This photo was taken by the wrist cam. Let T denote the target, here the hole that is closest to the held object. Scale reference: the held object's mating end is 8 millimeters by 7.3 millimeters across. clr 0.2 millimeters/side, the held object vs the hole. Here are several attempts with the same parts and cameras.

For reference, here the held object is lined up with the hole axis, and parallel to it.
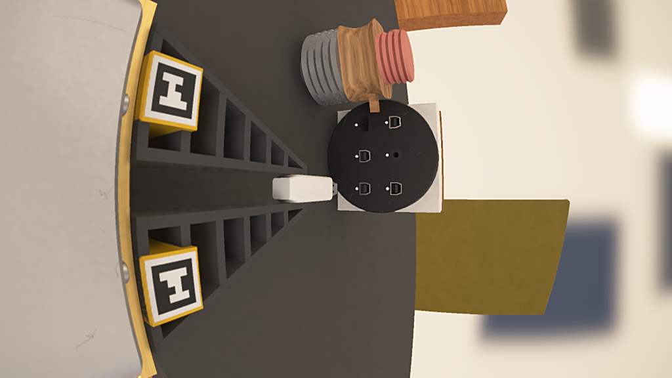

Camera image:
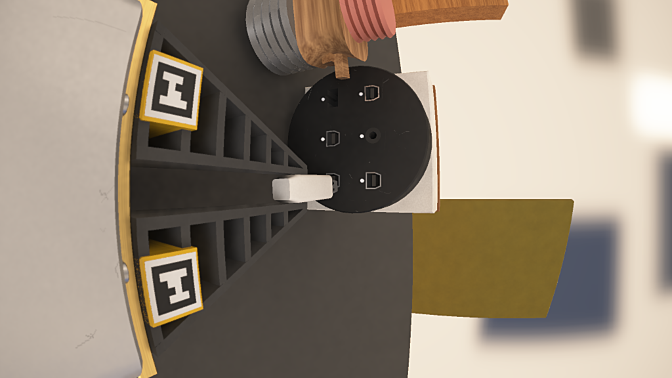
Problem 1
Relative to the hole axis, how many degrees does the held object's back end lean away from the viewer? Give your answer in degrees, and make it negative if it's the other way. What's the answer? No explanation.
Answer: 0
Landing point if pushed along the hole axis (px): [333, 186]
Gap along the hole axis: 3 mm
